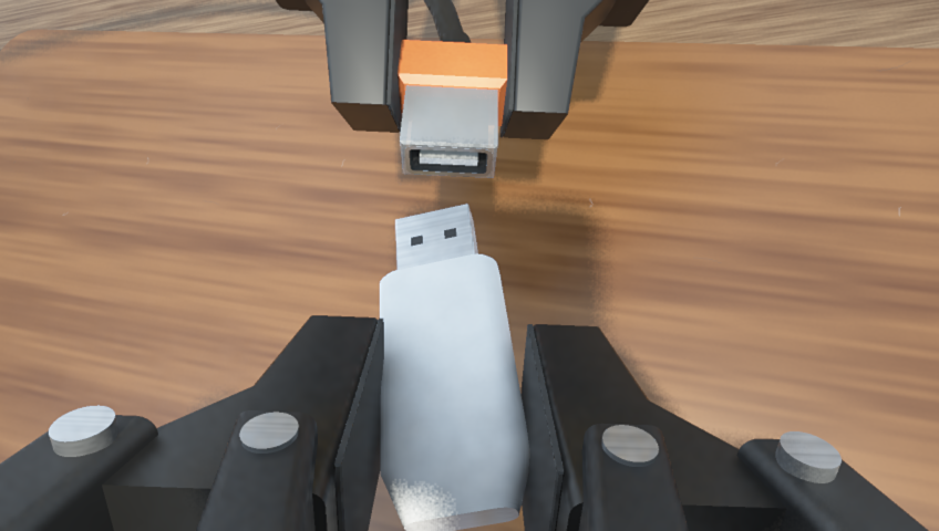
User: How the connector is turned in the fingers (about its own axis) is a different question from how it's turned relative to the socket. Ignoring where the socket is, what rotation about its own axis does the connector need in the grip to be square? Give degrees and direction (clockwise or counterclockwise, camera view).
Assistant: 14° clockwise
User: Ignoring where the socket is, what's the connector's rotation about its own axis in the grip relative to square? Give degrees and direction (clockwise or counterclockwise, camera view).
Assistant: 14° counterclockwise
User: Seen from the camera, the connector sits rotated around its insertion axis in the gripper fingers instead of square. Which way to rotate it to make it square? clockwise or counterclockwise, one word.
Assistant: clockwise
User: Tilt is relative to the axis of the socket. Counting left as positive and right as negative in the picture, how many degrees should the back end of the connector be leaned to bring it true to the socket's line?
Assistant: 7°
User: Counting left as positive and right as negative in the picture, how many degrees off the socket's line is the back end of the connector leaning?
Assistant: -7°
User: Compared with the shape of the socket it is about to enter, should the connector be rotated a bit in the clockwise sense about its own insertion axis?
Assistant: Yes
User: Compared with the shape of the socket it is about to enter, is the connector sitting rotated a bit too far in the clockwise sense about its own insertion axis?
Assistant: No
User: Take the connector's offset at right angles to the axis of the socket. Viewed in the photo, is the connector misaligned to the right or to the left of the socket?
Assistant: Left
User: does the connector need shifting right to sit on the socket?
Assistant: yes
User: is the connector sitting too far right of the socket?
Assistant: no
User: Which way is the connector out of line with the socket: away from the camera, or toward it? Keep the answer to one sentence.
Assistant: It is out of line away from the camera.
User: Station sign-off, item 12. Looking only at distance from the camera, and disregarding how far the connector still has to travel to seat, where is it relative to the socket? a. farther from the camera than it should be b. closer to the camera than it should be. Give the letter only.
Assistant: a
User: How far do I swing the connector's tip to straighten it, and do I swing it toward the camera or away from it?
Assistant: 9°, toward the camera
